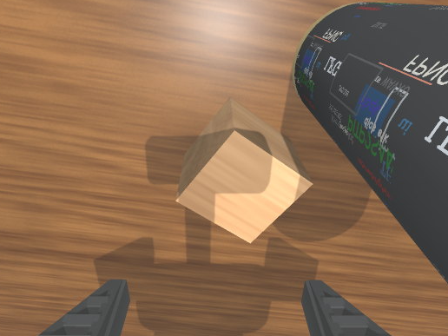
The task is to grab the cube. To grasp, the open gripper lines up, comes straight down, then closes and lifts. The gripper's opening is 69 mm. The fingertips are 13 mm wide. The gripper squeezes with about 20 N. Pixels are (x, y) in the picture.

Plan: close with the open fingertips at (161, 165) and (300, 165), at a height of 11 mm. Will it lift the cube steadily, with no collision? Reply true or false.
true
